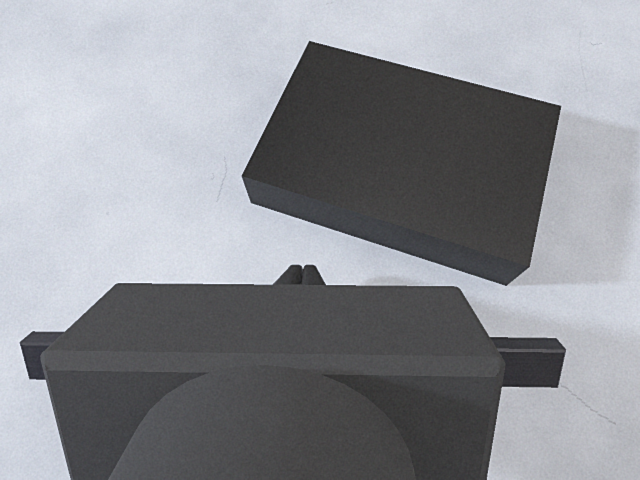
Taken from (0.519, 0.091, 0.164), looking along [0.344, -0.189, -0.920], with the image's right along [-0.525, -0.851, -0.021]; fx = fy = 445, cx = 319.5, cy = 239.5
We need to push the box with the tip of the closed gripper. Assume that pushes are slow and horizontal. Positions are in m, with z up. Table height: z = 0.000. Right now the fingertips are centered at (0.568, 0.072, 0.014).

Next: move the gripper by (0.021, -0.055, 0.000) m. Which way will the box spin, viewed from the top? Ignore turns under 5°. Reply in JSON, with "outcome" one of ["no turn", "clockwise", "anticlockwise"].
{"outcome": "no turn"}
